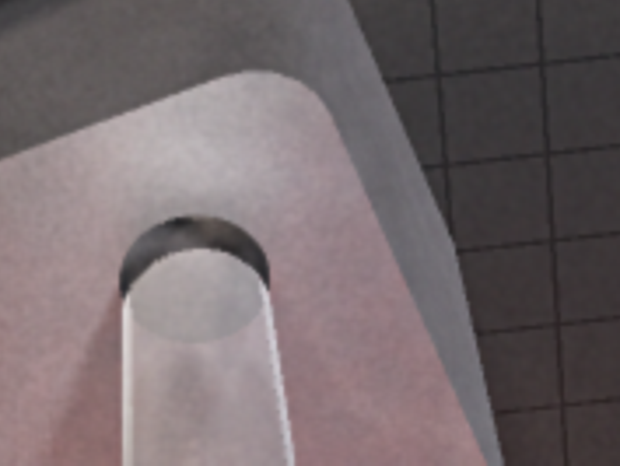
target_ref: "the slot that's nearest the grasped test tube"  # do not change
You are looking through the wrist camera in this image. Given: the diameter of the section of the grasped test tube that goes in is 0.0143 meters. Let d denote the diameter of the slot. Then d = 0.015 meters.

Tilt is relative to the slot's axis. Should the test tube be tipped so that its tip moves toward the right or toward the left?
Its tip should move toward the right.

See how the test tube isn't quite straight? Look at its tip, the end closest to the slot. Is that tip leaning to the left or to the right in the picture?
Left

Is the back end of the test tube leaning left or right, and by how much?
Right, 3°

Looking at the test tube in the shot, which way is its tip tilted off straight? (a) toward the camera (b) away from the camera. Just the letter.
b

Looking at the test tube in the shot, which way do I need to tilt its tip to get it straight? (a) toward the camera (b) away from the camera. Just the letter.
a
